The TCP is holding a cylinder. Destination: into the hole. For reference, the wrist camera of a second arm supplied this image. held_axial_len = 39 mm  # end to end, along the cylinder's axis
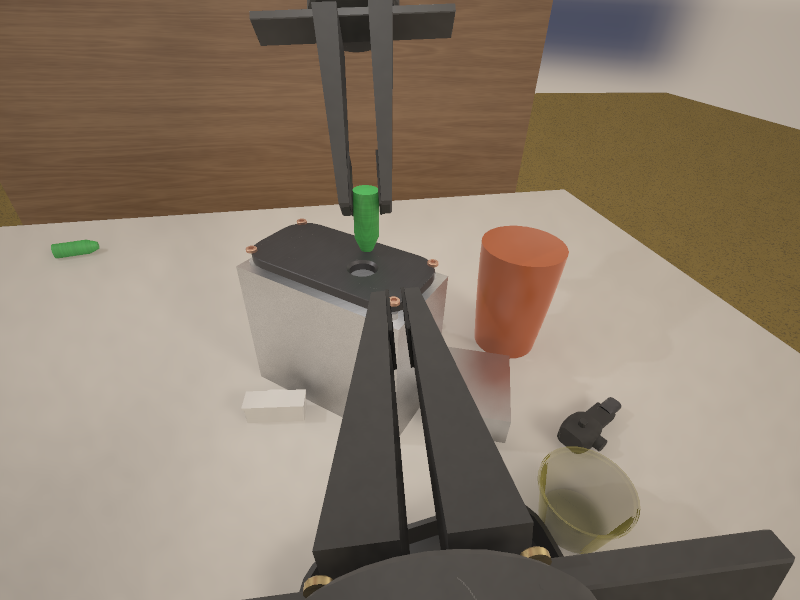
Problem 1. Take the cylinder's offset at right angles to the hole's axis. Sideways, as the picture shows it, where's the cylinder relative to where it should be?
Too far right
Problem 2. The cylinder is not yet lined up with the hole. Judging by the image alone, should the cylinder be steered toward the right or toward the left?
Toward the left
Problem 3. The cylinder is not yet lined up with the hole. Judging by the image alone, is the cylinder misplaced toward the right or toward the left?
Toward the right
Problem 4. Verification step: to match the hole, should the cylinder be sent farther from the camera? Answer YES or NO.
NO
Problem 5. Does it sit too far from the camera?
Yes.
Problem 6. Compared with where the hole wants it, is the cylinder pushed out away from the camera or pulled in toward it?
Pushed out
